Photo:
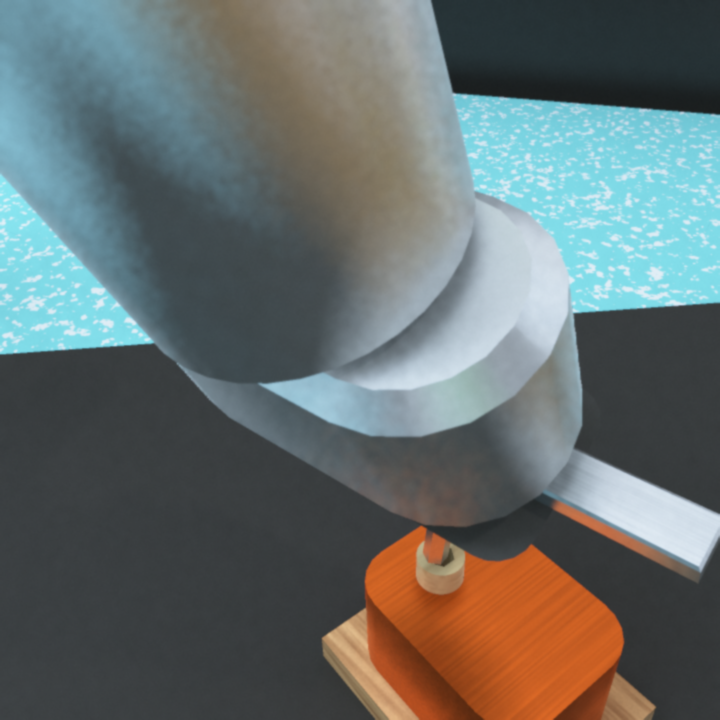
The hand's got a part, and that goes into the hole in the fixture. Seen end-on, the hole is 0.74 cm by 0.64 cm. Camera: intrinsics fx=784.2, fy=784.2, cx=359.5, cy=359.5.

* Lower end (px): (435,555)
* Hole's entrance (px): (440,555)
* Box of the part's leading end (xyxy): [423, 545, 446, 565]
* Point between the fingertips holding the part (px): (447,514)
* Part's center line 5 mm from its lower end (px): (437,544)
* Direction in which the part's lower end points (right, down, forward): [-0.04, 0.73, 0.68]
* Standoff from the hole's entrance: 1.7 mm
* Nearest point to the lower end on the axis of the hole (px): (441,551)
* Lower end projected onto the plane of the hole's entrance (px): (434,559)
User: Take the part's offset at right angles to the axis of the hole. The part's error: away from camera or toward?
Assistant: Toward the camera.
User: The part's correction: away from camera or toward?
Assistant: Away from the camera.
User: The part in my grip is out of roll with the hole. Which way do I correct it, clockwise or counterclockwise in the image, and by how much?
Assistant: Clockwise, by 13°.
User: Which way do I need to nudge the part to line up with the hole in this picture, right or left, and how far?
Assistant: Right, 1.5 mm
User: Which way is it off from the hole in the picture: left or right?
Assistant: Left
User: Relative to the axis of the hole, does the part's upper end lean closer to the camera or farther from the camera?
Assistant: Closer
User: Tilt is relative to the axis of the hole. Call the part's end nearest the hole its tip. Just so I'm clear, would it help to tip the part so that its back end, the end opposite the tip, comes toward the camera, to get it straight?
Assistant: No
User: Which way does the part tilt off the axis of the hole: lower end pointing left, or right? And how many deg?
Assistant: 5° left
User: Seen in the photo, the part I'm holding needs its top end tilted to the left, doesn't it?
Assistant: Yes
